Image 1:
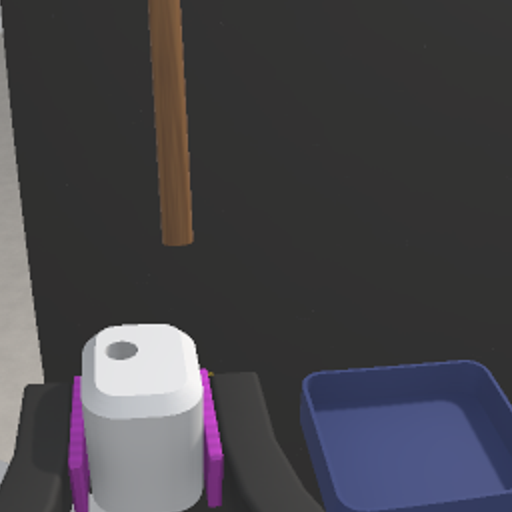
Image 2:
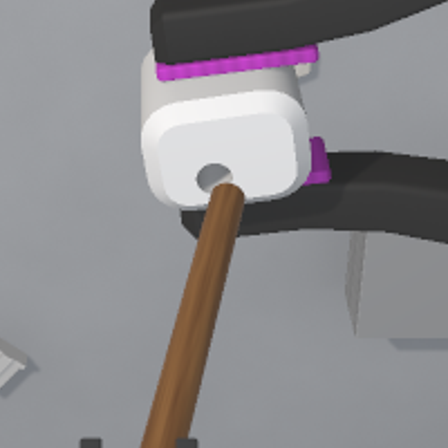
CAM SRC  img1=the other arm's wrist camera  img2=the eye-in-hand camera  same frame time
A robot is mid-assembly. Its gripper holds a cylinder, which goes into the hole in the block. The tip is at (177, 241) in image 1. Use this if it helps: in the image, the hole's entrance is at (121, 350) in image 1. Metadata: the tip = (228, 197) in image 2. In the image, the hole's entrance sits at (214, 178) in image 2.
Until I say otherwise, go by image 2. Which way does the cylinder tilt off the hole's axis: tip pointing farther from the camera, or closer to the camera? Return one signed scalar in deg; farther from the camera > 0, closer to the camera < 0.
-1

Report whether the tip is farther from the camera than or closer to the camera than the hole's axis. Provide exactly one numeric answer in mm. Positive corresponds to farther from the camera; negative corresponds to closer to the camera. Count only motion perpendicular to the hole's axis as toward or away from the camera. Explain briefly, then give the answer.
Image 2: tip at (228, 197), hole at (214, 178)
Image 1: tip at (177, 241), hole at (121, 350)
Let g be the gap along the axis, d the offset away from image 2's camera, and s the offset to the right in image 2
s ≈ 1.5 mm
In image 2 it looks 2.3 mm out along the axis: 0.53 g + 0.85 d - 0.01 s = 2.3
In image 1 it looks 13.9 mm out along the axis: 0.83 g + 0.03 d - 0.56 s = 13.9
Solving: g = 18.1 mm, d = -8.5 mm
So: -8.5

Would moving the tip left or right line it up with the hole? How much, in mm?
1.5 mm left
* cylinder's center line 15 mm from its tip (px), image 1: (171, 129)
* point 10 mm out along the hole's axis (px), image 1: (117, 291)
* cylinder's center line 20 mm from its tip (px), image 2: (200, 304)
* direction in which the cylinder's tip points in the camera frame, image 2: [0.21, -0.51, 0.83]
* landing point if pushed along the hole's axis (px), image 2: (219, 122)
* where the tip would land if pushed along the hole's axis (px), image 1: (180, 353)
